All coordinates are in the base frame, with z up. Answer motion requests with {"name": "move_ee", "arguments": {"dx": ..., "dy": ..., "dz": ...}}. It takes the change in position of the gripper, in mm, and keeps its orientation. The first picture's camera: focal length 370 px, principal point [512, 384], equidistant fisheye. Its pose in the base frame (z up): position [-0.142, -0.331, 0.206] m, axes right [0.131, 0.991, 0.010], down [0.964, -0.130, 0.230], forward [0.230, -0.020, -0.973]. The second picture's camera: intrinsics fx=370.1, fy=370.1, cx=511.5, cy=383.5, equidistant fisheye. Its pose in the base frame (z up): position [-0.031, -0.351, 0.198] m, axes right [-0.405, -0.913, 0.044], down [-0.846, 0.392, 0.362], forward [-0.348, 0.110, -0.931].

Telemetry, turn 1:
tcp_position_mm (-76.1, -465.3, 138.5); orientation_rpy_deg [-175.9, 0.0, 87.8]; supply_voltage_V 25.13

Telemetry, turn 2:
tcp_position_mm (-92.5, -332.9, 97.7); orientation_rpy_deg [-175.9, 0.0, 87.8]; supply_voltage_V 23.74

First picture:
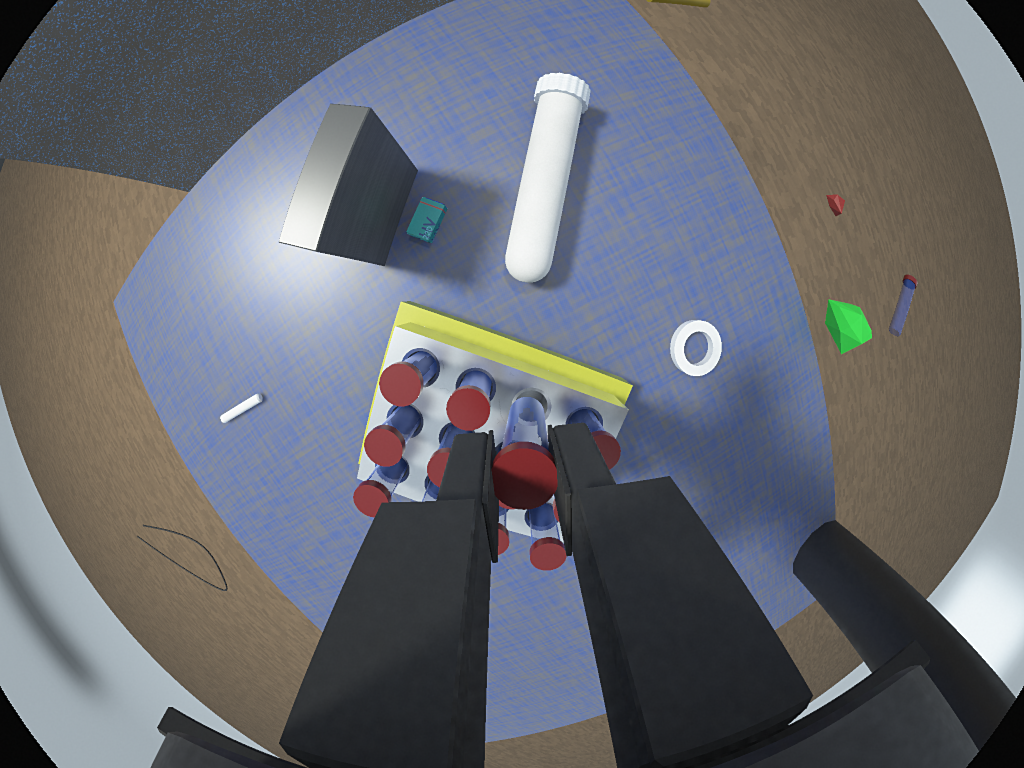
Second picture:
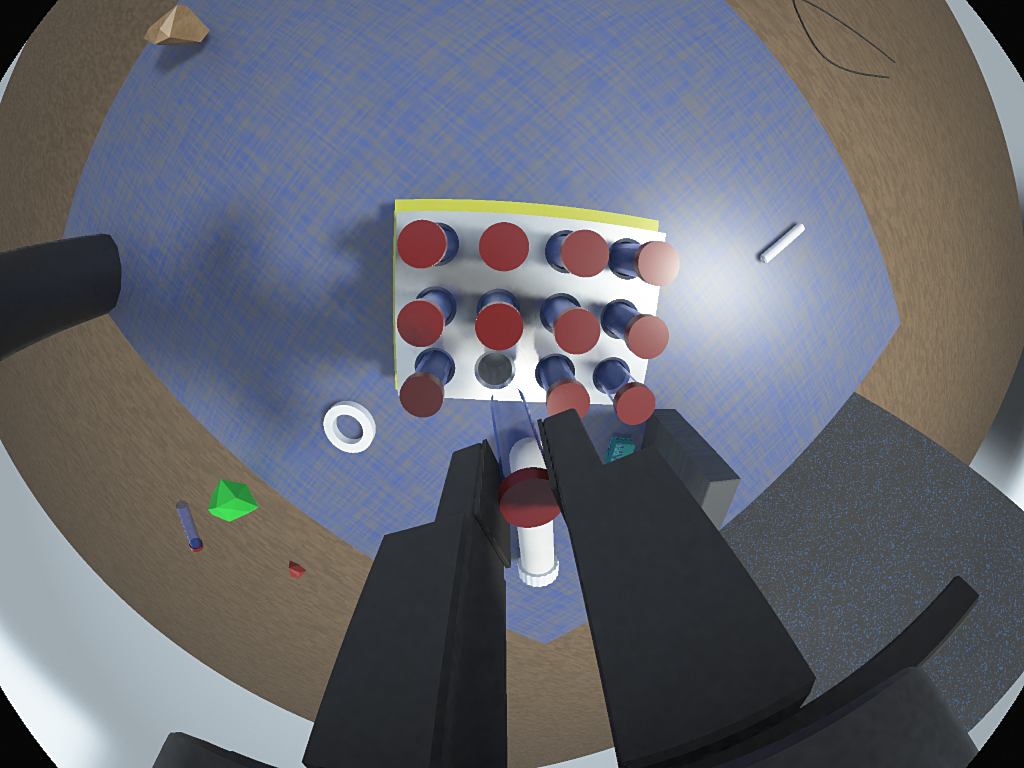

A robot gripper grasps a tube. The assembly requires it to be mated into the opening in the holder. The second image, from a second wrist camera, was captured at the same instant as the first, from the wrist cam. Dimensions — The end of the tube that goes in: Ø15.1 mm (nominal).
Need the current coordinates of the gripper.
(-92.5, -332.9, 97.7)
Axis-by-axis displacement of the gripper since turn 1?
(-16.4, 132.4, -40.8)
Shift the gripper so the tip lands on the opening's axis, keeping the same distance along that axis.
{"name": "move_ee", "arguments": {"dx": 6.1, "dy": 2.9, "dz": 0.0}}
